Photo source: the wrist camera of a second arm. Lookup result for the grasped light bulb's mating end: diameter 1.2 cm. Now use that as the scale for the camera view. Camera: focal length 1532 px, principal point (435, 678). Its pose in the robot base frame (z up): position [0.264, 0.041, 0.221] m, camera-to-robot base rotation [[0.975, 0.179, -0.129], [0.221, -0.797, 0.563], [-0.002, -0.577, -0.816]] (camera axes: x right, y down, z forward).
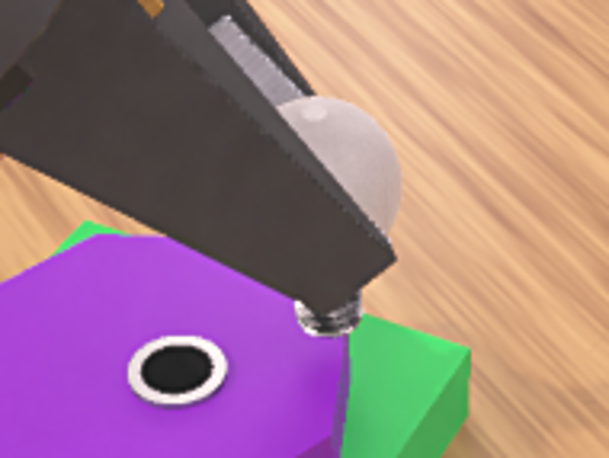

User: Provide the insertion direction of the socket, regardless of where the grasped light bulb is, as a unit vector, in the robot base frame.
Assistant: [0.00, 0.00, -1.00]

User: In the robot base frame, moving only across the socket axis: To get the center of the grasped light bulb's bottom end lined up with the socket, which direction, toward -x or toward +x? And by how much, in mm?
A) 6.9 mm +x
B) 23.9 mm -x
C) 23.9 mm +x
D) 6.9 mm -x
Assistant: B

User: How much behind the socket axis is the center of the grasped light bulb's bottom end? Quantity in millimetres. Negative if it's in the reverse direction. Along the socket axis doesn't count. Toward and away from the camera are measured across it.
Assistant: 4.7

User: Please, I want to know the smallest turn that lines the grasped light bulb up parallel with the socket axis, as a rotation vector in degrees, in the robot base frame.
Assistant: [0, 0, 0]

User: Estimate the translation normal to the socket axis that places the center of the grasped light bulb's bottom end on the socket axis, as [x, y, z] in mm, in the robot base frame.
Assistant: [-23.9, -14.6, 0.0]

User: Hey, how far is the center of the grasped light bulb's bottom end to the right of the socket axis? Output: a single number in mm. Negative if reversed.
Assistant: 27.6
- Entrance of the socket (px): (177, 368)
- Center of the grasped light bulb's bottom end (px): (329, 316)
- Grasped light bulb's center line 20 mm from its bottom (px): (322, 223)
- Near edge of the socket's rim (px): (179, 394)
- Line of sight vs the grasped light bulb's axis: 49 deg
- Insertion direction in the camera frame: [0.00, 0.58, 0.82]
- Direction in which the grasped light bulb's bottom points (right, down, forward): [0.00, 0.58, 0.82]
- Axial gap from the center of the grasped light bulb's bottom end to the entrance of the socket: 3.9 mm
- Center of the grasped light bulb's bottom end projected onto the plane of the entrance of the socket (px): (331, 333)
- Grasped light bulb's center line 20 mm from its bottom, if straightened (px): (322, 223)
